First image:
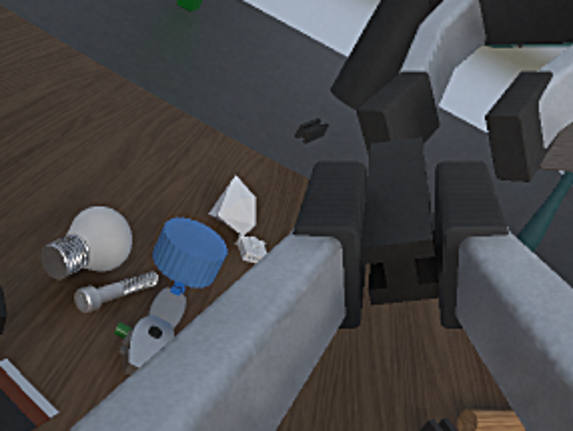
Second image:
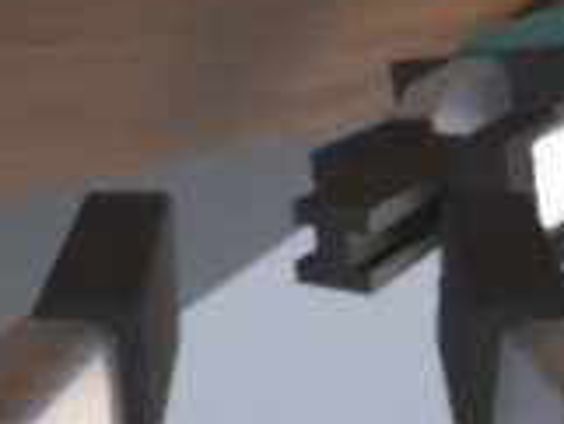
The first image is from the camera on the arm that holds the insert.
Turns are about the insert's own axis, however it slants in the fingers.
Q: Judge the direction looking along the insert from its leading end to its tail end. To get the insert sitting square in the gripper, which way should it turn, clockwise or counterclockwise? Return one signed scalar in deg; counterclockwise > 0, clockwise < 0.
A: 8
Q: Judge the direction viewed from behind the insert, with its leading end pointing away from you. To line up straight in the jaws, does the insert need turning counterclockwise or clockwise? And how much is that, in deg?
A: clockwise, 8°
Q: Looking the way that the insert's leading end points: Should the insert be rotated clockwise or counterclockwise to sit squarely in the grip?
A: clockwise
